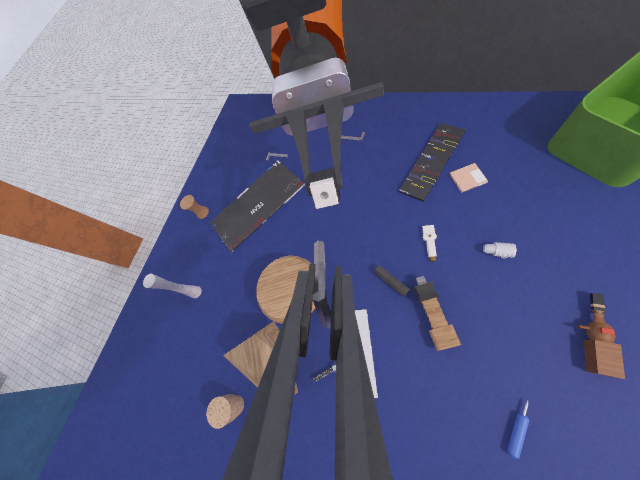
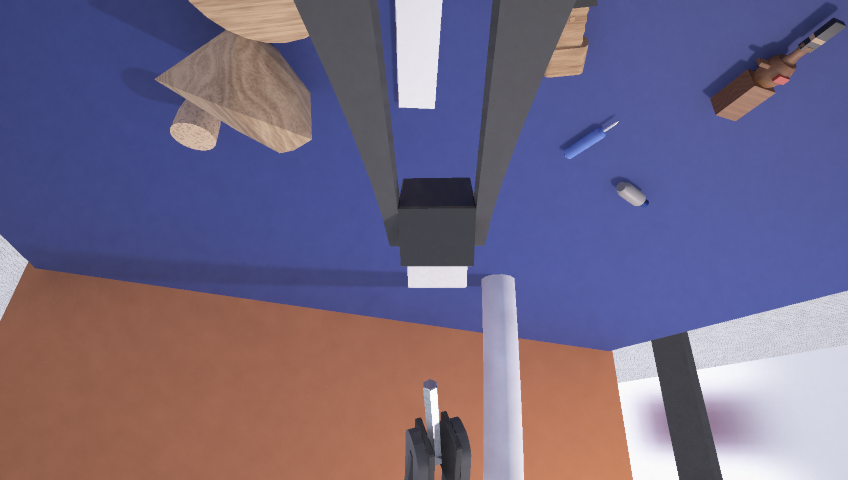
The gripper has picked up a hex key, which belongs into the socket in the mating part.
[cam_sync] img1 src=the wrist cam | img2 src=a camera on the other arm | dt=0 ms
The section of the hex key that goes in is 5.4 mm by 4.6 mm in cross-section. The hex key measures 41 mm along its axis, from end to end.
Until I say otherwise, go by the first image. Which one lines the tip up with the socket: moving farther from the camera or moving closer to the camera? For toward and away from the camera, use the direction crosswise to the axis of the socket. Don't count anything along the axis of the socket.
Closer
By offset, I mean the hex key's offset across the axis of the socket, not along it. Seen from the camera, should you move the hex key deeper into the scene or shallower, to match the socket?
Shallower
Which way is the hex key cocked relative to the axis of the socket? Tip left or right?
Left
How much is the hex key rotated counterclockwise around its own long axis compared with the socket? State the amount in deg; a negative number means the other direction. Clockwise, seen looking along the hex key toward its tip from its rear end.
-1.0
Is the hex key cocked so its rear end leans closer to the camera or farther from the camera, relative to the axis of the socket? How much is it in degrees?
0.2 degrees closer
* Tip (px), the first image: x=319, y=244
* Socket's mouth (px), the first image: x=324, y=195
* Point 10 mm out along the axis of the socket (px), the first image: x=323, y=202
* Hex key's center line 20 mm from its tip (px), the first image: x=319, y=270
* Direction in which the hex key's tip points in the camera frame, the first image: [0.00, -0.56, 0.83]
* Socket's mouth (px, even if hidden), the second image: x=437, y=271
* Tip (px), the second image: x=429, y=384
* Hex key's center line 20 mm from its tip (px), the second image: x=432, y=423
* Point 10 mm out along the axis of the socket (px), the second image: x=437, y=300
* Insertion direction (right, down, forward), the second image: [-0.02, -0.87, -0.48]
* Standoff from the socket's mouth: 48.8 mm
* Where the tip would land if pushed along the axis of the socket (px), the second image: x=427, y=262
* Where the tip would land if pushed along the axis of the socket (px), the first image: x=321, y=203
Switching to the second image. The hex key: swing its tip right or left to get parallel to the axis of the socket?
Right
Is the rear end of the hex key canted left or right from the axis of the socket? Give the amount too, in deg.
2.3 degrees right
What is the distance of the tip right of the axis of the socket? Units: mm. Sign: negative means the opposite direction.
-2.8
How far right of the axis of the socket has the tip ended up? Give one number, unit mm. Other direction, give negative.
-2.8
